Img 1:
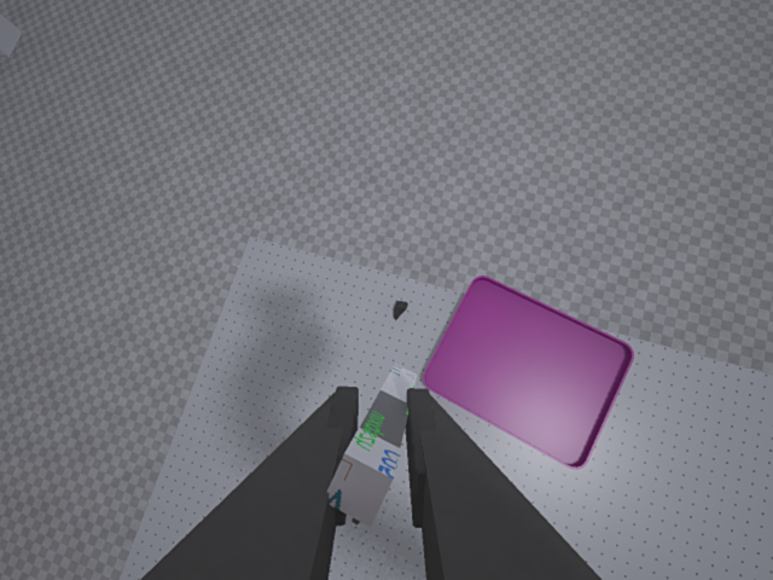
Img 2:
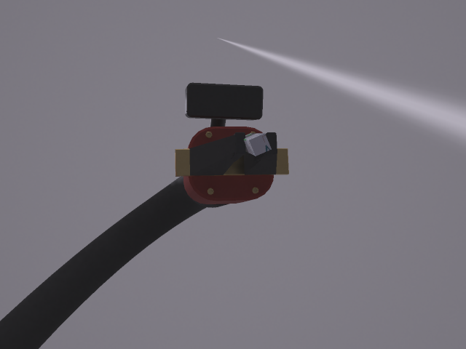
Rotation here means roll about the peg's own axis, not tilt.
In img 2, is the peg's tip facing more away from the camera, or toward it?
toward
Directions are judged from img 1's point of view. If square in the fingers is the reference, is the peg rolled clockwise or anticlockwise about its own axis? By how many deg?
clockwise, 23 degrees
